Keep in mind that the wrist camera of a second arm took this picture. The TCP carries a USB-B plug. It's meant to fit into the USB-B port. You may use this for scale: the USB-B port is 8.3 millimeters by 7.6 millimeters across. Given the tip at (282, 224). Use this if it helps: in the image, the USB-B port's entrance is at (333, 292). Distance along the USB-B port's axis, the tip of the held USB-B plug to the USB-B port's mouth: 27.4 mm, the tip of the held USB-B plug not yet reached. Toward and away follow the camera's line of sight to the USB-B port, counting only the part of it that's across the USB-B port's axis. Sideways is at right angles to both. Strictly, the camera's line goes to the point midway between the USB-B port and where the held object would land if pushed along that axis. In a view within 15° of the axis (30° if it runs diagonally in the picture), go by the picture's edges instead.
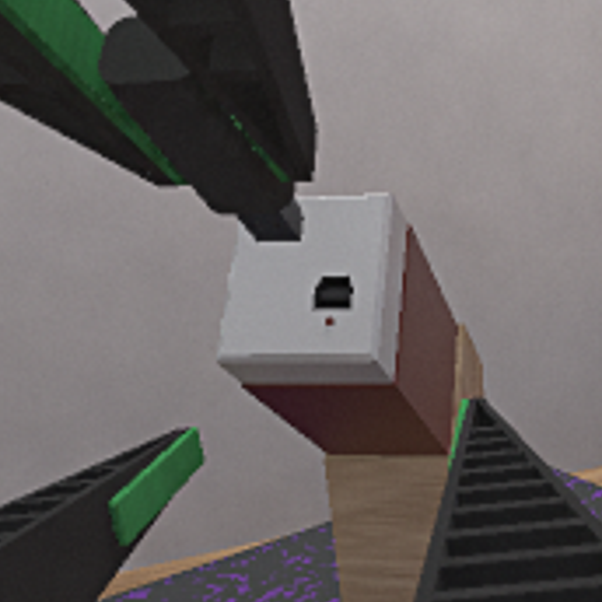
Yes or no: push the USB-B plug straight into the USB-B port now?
Yes. It's lined up and straight, so push it straight in.
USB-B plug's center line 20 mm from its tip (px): (232, 156)
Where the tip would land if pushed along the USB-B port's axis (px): (333, 292)
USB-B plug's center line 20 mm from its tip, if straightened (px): (232, 156)
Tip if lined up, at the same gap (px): (282, 223)
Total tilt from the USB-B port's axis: 0°
